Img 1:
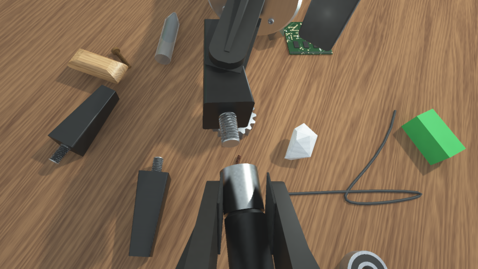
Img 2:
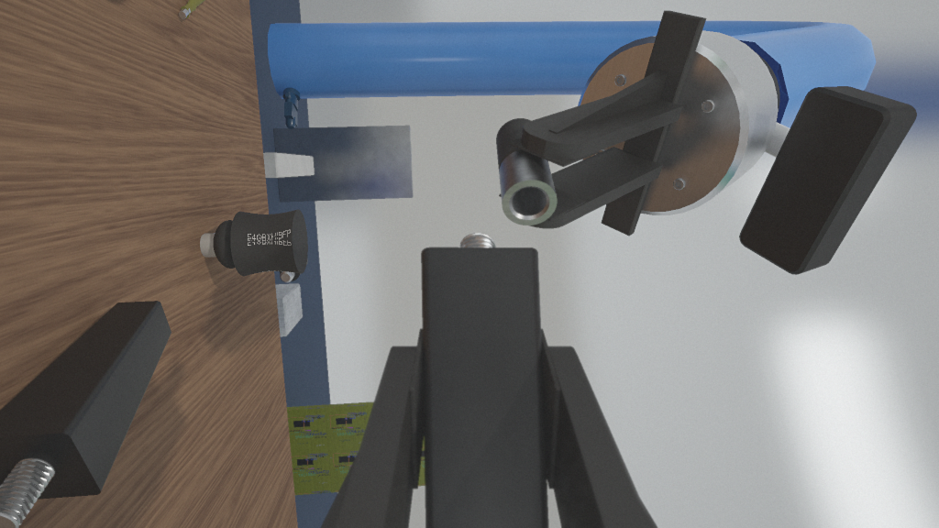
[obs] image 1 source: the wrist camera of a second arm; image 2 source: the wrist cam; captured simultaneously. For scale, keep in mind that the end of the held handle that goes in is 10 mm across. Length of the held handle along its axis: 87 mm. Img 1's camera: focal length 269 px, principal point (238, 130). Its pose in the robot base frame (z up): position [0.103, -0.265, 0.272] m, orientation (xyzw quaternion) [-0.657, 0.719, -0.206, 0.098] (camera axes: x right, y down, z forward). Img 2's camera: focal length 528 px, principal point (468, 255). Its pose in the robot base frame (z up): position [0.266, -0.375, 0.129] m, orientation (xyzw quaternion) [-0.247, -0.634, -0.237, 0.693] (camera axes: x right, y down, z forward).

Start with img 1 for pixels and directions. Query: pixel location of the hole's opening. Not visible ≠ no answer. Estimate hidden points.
(238, 171)

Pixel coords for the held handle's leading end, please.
(230, 143)

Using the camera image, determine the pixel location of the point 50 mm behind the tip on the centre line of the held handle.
(221, 71)

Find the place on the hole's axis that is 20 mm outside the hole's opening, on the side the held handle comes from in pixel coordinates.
(233, 131)

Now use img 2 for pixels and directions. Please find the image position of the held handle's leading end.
(477, 246)

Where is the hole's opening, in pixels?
(529, 203)

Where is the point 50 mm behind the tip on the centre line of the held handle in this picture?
(481, 405)

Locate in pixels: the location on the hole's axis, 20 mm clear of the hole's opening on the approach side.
(536, 245)

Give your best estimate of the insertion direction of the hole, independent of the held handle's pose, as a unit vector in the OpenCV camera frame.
[0.00, -0.64, 0.77]

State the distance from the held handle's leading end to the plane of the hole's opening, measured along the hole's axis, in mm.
21.5 mm

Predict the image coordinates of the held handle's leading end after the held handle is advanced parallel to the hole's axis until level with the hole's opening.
(476, 201)

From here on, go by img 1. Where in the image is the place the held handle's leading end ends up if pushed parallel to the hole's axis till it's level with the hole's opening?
(235, 183)

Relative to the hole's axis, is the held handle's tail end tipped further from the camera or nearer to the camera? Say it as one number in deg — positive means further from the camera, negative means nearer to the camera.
0

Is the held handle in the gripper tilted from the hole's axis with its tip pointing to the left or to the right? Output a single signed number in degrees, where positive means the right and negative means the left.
0

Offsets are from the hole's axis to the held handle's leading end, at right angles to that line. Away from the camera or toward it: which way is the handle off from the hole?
away

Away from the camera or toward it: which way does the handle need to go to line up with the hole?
toward

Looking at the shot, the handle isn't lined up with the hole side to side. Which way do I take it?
Right

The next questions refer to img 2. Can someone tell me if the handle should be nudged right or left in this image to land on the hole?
It should be nudged right.
